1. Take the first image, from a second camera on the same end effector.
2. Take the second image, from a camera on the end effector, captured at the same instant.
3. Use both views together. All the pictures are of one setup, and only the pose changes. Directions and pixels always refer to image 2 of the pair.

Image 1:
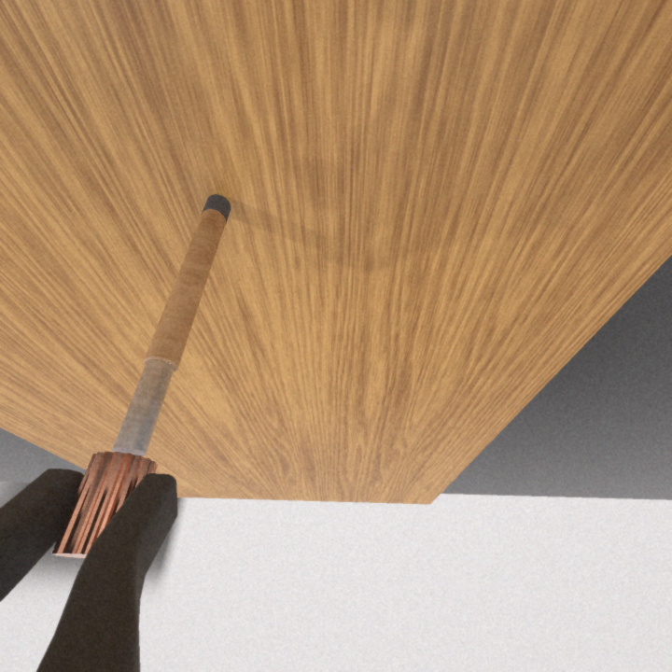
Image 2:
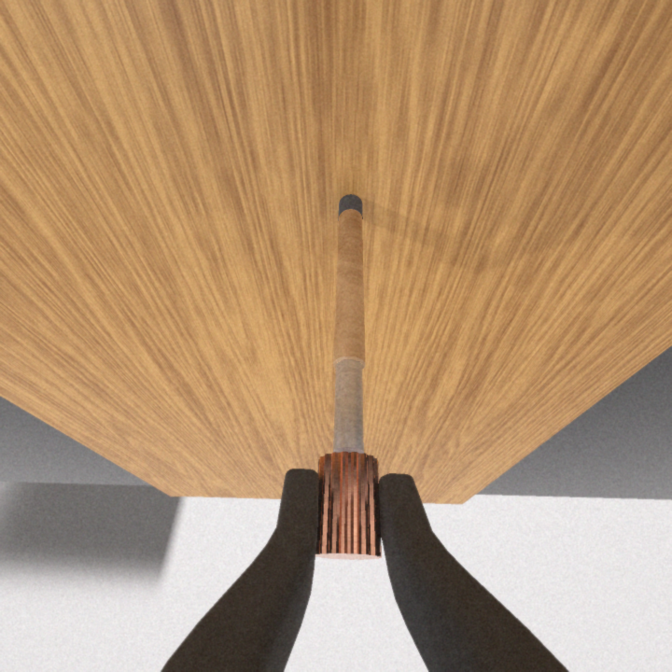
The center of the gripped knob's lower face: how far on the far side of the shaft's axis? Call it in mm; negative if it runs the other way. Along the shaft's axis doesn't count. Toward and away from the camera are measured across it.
0.0

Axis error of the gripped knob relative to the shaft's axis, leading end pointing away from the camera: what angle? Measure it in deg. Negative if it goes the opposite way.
0

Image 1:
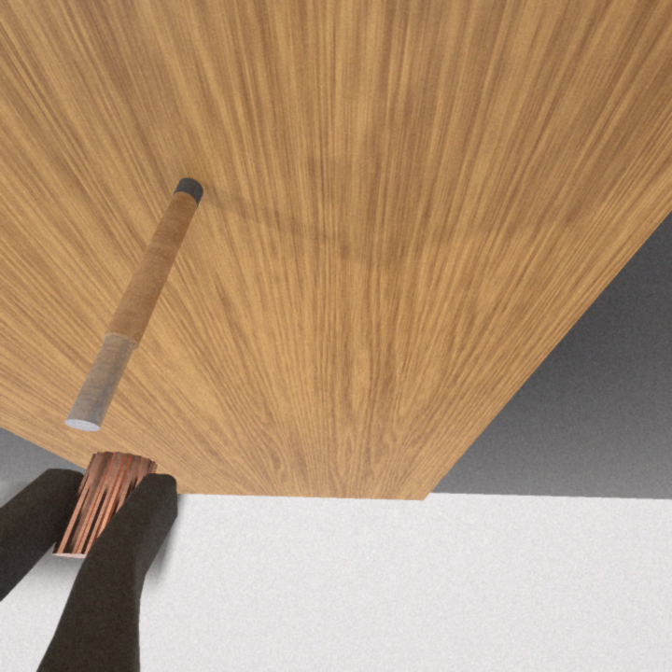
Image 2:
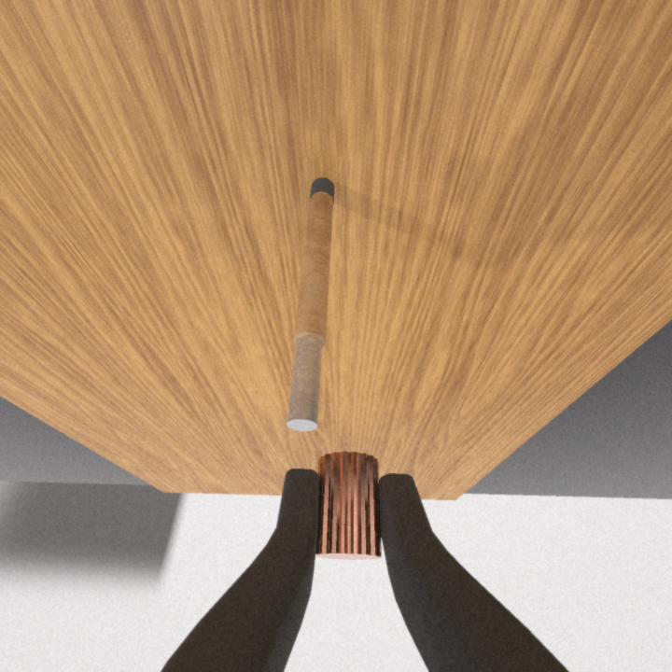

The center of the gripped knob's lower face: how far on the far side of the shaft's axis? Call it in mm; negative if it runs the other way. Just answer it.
+3.6

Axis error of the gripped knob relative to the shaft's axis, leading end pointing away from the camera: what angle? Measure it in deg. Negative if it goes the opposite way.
0

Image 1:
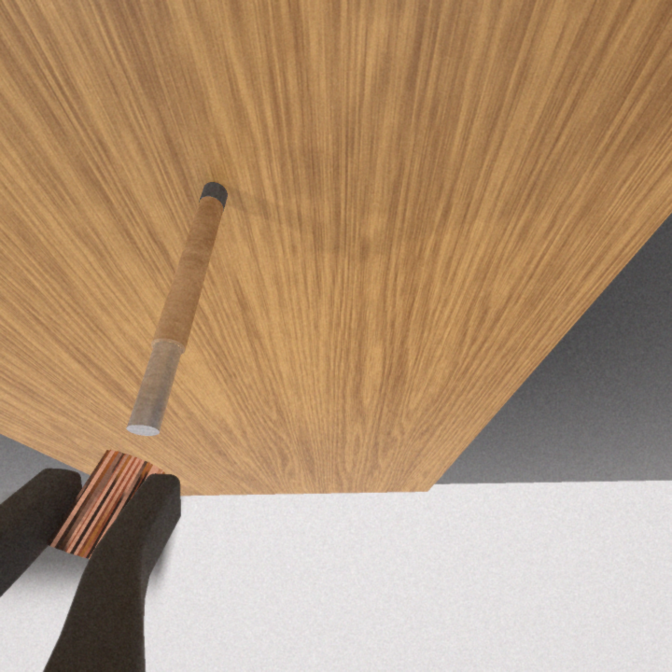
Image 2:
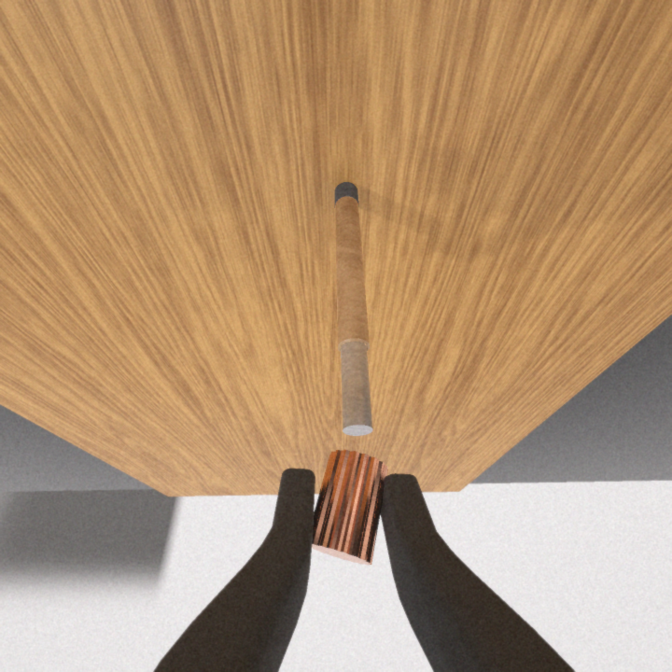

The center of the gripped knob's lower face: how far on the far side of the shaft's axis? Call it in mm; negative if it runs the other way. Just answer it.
+1.4

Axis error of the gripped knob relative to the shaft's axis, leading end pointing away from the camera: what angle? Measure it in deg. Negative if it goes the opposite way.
+2

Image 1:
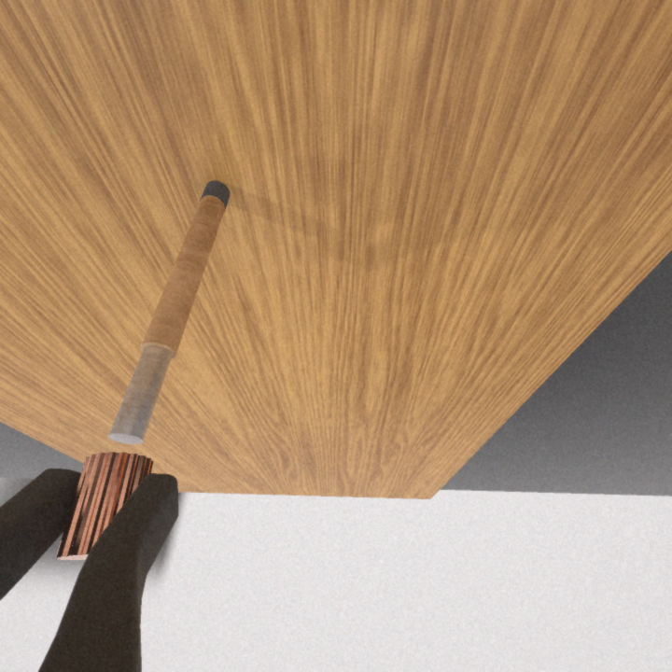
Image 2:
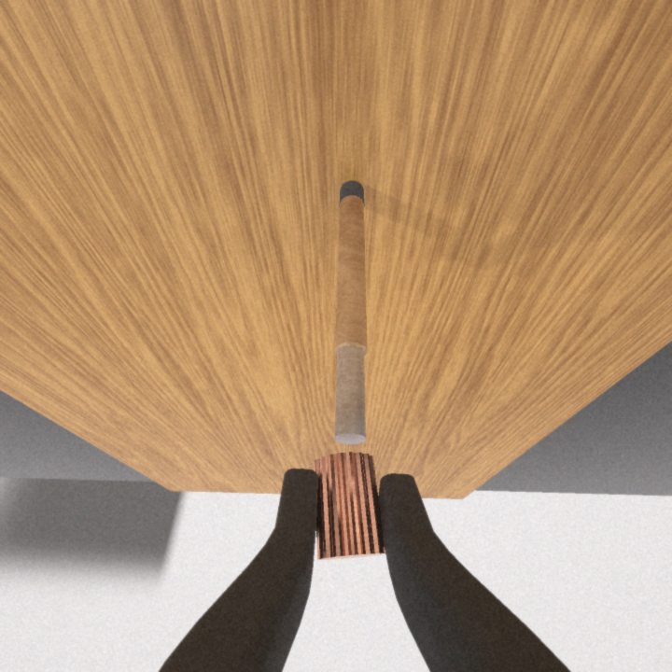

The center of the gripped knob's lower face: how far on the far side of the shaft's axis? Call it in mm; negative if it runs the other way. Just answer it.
+3.6

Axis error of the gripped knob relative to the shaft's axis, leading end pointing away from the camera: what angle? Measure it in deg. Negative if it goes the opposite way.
-2
